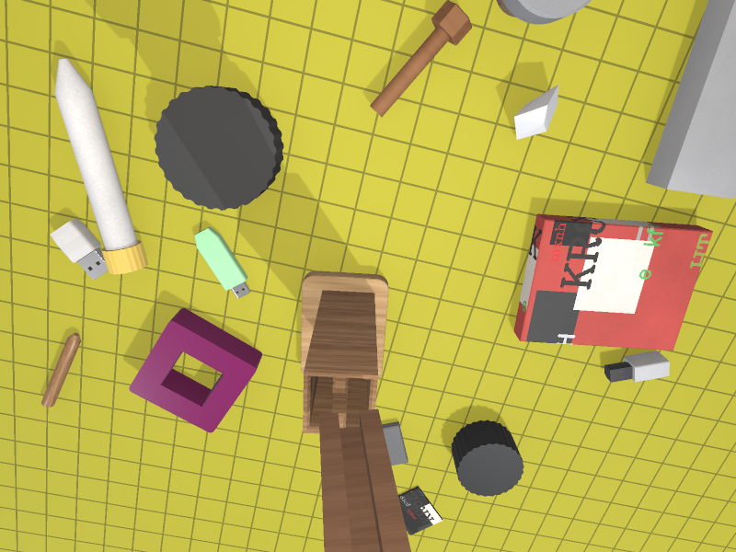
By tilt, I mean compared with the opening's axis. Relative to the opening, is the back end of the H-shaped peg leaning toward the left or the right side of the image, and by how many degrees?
Toward the right side, 7 degrees

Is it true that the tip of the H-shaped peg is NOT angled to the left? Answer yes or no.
no

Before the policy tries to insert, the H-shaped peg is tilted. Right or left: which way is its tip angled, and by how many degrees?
Left, 7 degrees

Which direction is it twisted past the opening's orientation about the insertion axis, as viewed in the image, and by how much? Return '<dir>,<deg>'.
counterclockwise,5

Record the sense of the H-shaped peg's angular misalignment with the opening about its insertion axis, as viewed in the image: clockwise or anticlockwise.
anticlockwise

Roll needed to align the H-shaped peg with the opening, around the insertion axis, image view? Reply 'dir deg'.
cw 5

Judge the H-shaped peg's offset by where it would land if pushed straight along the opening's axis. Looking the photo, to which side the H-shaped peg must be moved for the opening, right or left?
Left

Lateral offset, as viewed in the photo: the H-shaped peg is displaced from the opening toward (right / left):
Right

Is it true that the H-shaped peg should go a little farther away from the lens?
No
